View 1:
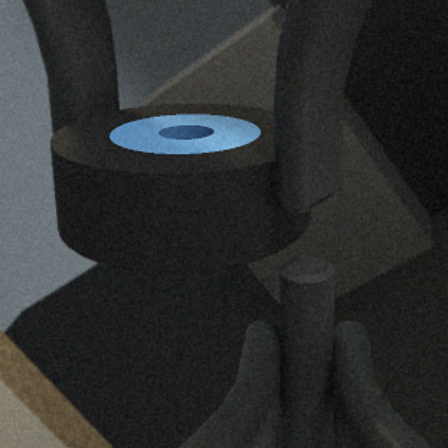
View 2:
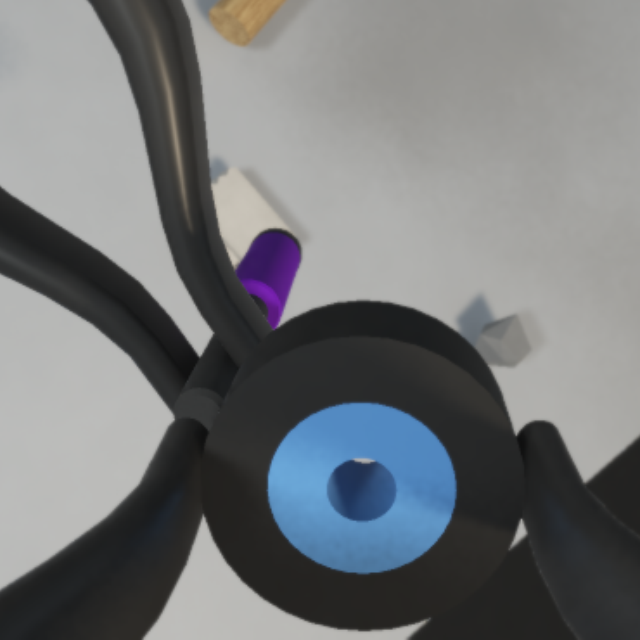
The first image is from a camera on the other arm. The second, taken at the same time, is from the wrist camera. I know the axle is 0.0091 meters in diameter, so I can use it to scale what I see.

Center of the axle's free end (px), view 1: (307, 265)
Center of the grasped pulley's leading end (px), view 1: (189, 217)
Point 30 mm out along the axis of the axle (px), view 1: (308, 86)
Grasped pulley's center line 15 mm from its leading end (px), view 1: (186, 141)
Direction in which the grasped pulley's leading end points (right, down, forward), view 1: [-0.02, 0.96, 0.27]
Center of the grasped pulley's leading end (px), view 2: (365, 434)
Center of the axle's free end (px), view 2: (199, 415)
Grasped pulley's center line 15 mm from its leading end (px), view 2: (362, 483)
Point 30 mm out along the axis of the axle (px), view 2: (149, 523)
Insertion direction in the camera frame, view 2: [0.01, -0.22, 0.97]
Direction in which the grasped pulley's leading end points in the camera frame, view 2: [0.03, -0.22, 0.98]
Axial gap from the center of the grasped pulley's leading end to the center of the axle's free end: 2 mm
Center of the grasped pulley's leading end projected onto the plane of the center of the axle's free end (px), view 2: (365, 429)
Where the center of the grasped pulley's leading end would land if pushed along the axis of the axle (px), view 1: (189, 227)
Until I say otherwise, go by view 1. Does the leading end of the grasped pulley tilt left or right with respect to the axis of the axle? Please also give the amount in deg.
Left, 1 deg
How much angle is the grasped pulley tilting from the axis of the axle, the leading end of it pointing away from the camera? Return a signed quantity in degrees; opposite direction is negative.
1
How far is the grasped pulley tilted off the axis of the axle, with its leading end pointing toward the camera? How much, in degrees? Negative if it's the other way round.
-1
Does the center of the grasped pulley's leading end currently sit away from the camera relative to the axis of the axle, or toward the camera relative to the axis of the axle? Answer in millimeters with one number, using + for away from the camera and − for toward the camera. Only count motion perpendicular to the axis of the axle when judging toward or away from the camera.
18
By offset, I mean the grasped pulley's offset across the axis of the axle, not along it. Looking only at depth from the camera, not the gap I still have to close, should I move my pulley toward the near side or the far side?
Toward the near side.
